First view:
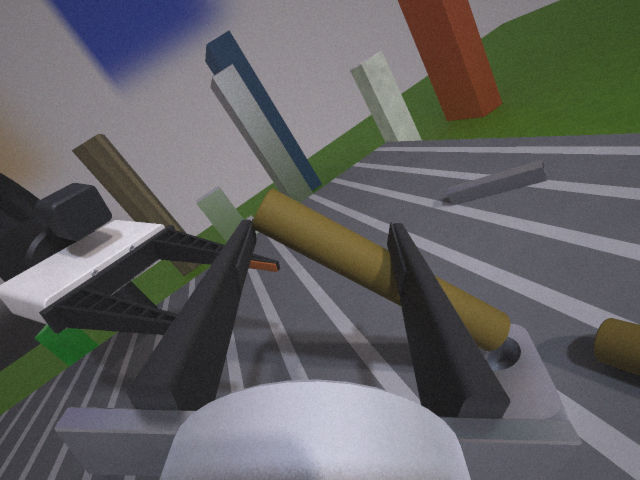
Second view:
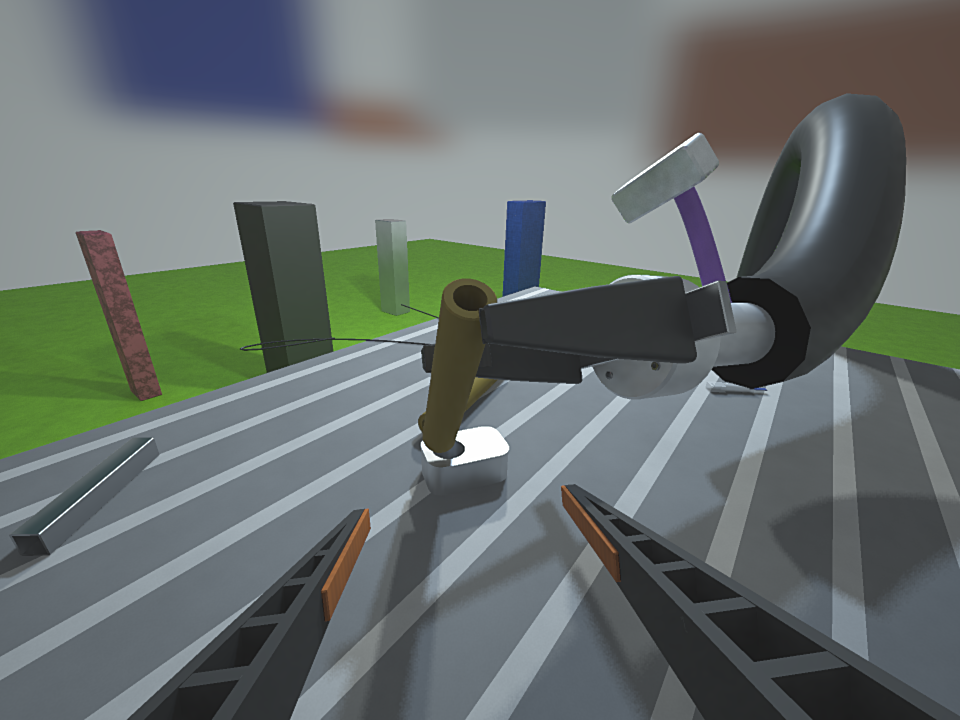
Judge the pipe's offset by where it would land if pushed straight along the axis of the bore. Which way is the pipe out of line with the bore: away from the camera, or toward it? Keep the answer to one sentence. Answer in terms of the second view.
It is out of line away from the camera.
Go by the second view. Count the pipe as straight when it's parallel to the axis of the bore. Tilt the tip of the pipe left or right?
Right
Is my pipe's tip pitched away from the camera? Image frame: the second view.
Yes.
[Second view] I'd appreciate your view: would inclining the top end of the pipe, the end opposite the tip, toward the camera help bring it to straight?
No
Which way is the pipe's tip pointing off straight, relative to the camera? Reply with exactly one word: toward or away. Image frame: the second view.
away
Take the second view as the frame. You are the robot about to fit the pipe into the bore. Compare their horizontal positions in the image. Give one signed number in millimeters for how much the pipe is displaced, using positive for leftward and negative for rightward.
+6.1 mm
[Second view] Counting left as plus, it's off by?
6.1 mm
